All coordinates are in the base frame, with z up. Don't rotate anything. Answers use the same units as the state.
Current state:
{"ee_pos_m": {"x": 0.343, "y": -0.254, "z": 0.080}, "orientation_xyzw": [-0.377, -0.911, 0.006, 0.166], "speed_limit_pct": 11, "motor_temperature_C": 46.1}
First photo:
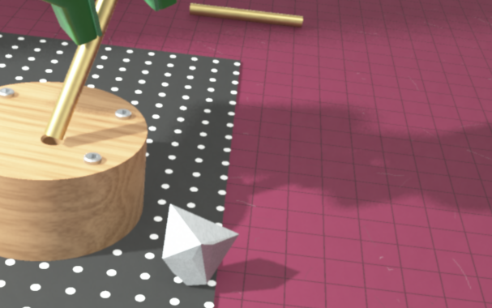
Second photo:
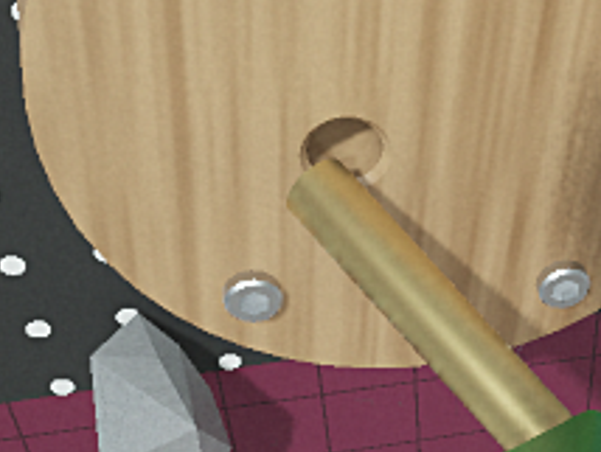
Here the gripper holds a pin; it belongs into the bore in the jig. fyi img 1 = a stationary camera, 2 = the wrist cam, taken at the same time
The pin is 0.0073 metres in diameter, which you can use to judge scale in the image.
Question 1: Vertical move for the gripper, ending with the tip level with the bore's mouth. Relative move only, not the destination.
{"x": 0.000, "y": 0.000, "z": -0.003}
